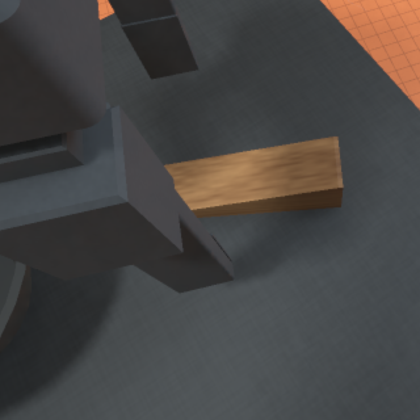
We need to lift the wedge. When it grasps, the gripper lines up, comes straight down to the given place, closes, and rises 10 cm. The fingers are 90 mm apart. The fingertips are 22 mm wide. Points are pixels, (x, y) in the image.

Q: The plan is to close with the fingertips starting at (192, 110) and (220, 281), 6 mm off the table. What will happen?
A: It's held firmly, and lifts cleanly.
